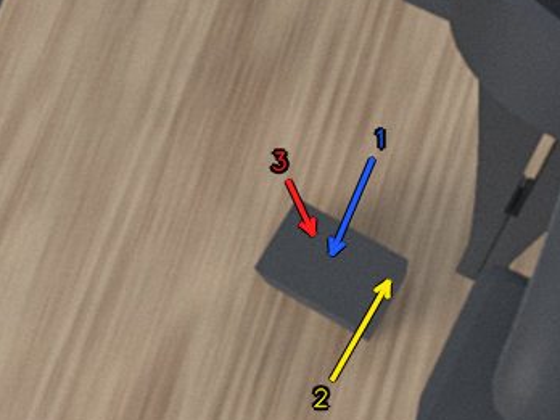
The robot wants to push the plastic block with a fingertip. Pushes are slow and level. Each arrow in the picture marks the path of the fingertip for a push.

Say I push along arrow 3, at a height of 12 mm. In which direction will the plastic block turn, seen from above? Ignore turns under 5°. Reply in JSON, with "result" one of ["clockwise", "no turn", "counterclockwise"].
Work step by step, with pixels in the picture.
The push goes from [288, 181] to [312, 233].
In the picture, it goes mostly down.
The center of mass is at [334, 272]. Projected to the push's height, it's at [335, 276].
The push's line passes through the center of mass.
Pushing down, through the center of mass, slides it with almost no turn.
Answer: {"result": "no turn"}
